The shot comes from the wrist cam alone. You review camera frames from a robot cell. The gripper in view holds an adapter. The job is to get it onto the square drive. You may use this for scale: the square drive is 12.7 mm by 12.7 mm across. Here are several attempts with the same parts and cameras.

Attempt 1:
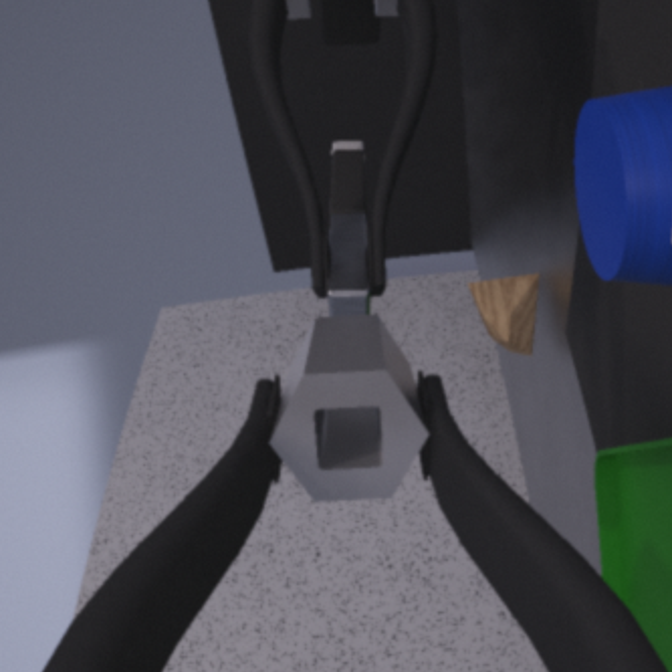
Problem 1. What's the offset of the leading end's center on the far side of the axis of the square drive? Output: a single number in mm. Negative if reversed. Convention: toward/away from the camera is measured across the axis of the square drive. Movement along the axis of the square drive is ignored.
-4.3
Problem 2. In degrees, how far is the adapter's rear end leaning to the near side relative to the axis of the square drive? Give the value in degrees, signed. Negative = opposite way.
21
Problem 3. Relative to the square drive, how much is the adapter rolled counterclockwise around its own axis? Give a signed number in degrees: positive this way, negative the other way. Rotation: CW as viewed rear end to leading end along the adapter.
1
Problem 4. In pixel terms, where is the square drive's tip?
(349, 310)
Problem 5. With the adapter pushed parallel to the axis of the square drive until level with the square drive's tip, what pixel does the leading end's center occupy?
(348, 298)
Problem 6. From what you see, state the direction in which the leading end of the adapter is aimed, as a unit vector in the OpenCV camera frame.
[-0.03, -0.35, 0.94]

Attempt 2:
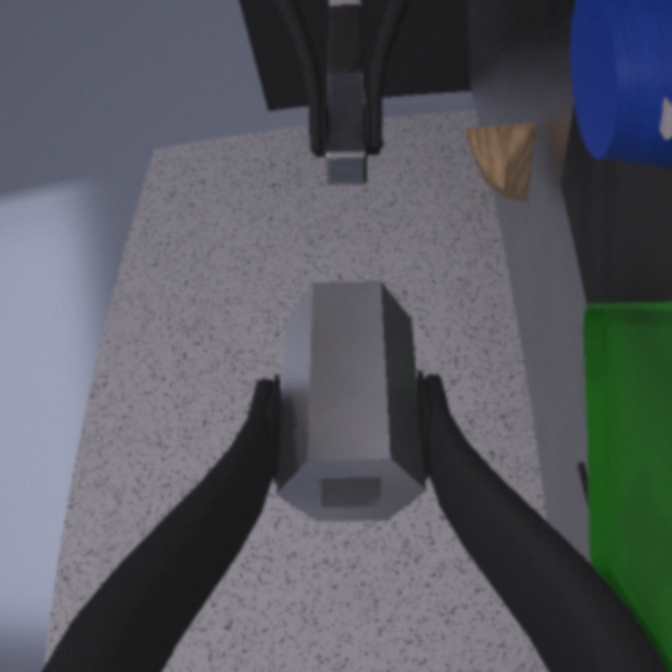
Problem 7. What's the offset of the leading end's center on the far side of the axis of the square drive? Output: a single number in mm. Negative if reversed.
0.0
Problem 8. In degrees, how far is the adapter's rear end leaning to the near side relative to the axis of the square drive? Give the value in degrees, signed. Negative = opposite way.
0
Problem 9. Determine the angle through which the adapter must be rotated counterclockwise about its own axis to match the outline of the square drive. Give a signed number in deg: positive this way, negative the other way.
0
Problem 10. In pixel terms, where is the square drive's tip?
(346, 170)
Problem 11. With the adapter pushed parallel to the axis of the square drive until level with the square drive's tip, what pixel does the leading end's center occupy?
(346, 170)
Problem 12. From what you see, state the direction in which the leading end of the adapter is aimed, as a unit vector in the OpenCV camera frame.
[-0.03, -0.82, 0.57]

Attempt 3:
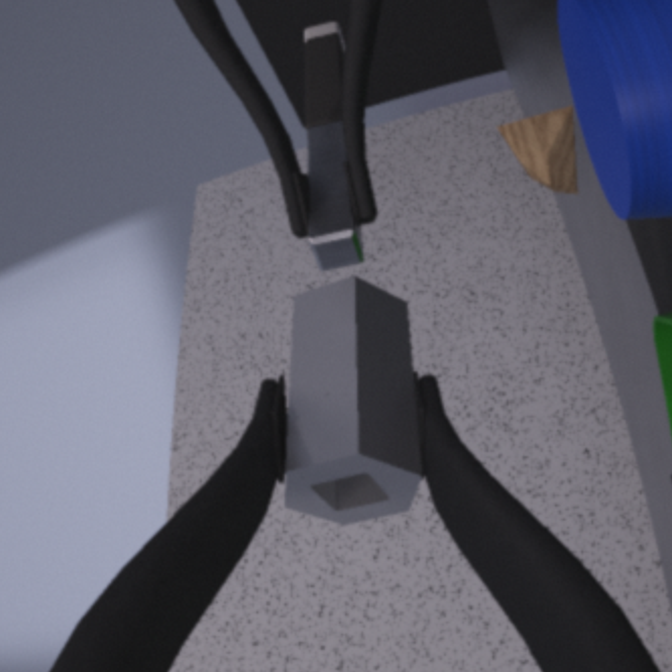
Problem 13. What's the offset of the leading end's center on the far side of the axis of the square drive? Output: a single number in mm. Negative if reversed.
2.5
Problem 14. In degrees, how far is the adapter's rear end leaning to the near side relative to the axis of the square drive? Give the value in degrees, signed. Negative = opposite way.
0
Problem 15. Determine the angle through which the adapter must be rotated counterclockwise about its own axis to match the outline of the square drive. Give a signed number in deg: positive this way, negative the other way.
-11
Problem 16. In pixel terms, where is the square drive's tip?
(337, 254)
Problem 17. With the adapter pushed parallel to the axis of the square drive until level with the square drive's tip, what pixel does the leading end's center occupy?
(343, 260)
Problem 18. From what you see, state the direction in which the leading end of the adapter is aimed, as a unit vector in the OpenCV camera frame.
[-0.03, -0.82, 0.57]

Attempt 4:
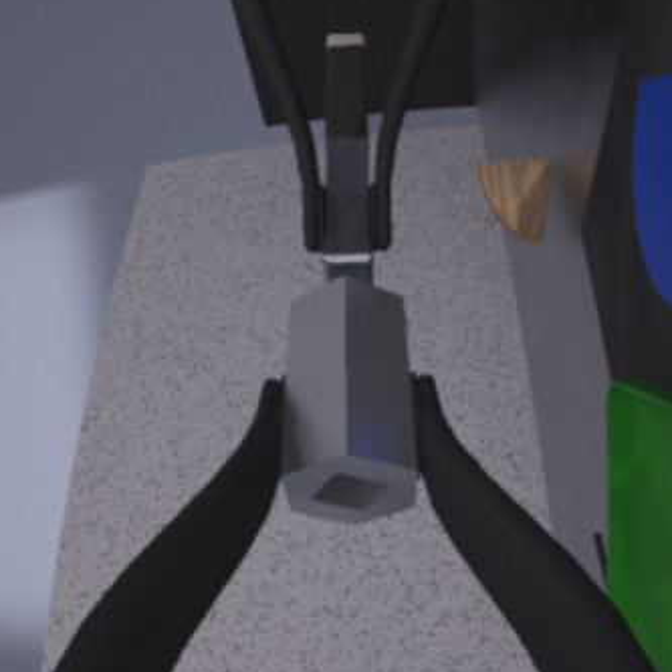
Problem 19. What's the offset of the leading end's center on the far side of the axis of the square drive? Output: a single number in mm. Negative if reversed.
2.8
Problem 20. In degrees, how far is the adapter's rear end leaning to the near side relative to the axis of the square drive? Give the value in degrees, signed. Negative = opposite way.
0
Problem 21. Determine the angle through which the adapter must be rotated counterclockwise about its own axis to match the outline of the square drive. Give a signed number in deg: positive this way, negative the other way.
29
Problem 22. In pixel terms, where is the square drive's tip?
(348, 276)
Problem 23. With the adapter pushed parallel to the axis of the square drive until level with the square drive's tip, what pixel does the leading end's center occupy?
(347, 283)
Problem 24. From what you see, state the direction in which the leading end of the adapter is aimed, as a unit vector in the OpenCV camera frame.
[-0.03, -0.82, 0.57]

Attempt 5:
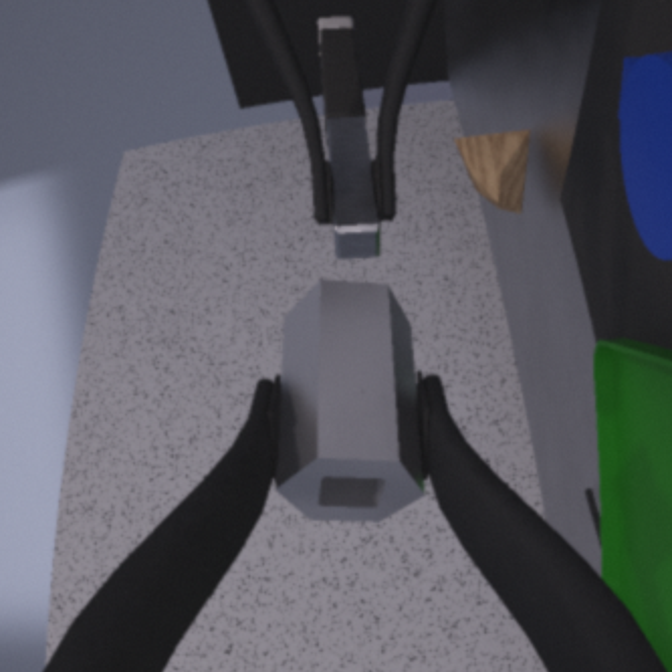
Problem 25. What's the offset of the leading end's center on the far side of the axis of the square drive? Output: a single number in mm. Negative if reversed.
-1.4
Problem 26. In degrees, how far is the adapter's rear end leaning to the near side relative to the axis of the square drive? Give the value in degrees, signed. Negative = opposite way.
2
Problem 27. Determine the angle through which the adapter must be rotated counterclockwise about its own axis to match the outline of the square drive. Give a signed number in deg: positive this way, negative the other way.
8
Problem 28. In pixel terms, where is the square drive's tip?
(358, 245)
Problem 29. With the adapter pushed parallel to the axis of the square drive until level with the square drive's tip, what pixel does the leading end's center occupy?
(342, 243)
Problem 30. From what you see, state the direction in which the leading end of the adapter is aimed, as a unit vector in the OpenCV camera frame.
[-0.03, -0.82, 0.57]

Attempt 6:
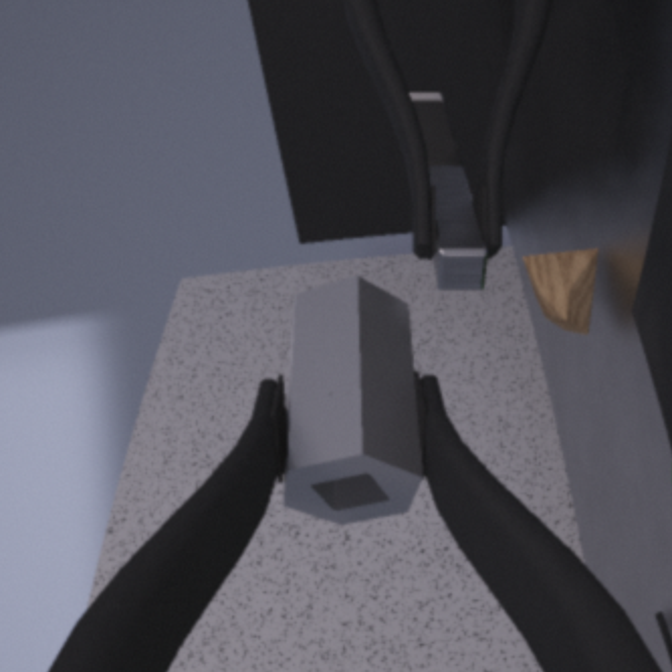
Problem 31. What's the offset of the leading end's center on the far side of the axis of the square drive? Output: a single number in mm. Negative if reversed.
3.0
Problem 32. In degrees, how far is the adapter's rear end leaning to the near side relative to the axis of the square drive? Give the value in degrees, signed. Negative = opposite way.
-12
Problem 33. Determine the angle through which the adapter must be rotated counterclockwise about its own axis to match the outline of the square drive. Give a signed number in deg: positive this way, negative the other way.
-20
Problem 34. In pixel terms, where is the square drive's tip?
(462, 272)
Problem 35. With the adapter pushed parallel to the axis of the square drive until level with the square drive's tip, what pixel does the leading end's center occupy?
(348, 292)
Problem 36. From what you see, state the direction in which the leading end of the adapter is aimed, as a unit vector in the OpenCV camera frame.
[-0.03, -0.82, 0.57]

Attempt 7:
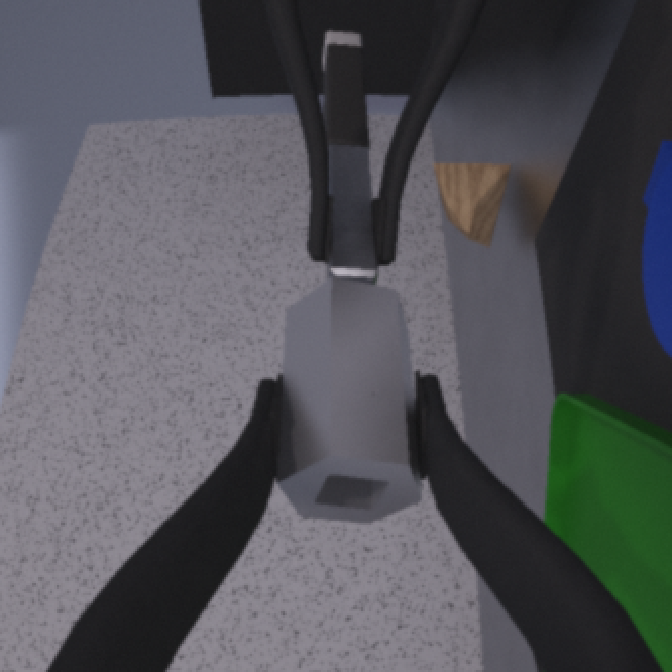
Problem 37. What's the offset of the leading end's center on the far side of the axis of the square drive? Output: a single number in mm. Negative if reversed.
-2.4
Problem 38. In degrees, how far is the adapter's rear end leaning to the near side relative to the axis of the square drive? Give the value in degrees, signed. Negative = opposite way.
2
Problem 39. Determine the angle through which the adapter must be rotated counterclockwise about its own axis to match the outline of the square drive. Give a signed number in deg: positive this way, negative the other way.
9
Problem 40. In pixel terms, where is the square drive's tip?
(351, 289)
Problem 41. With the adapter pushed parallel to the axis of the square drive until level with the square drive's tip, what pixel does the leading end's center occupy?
(347, 283)
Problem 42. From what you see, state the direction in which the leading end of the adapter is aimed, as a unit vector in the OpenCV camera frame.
[-0.03, -0.82, 0.57]

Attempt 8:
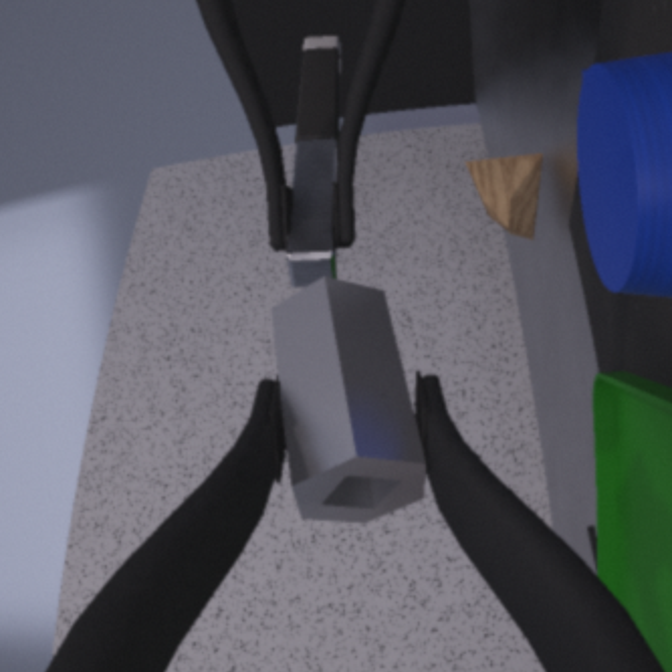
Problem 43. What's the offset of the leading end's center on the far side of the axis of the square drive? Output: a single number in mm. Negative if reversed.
-1.2
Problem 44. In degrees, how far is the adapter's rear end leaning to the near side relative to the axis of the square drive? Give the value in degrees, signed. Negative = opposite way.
-1
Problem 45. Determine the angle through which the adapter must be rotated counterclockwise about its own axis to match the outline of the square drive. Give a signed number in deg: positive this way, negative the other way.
29
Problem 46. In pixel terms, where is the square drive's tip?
(312, 273)
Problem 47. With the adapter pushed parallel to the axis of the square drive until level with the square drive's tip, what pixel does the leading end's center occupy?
(330, 270)
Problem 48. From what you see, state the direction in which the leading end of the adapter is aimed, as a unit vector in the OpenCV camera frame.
[-0.17, -0.82, 0.55]
